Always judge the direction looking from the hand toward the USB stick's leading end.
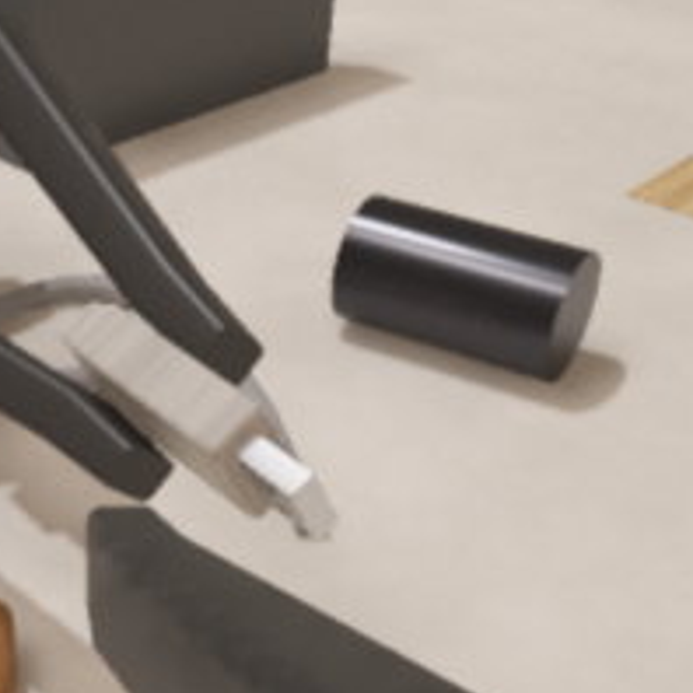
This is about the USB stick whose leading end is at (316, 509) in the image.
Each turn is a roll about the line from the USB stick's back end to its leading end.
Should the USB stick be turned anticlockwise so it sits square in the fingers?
No

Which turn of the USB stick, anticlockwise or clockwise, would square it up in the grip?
Clockwise
